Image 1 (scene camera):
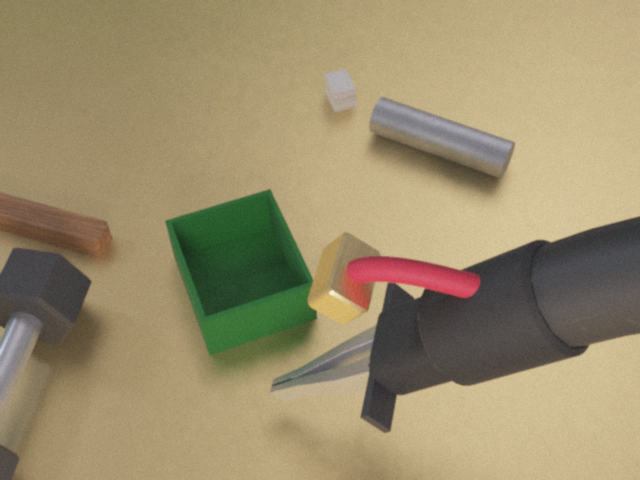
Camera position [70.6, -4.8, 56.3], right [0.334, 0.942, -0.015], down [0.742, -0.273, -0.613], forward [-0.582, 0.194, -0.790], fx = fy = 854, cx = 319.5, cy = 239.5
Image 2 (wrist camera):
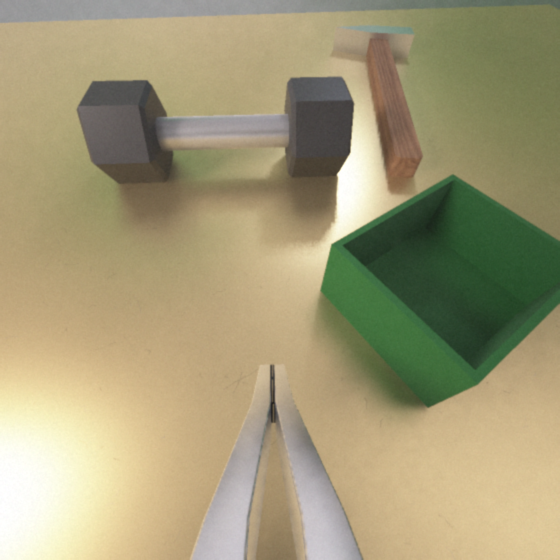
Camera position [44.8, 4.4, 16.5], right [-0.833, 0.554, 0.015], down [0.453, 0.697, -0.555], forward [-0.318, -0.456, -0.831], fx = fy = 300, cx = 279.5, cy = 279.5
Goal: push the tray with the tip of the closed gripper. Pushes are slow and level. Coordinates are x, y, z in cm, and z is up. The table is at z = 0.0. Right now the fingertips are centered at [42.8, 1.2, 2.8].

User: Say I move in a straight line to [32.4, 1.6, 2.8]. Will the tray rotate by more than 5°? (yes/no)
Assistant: no

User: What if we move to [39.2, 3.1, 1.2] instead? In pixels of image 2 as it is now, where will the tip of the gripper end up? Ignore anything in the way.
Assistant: [353, 380]

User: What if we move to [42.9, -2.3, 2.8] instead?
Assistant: [233, 321]

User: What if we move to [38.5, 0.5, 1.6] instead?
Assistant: [333, 331]

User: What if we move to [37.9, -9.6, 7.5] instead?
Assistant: [238, 133]
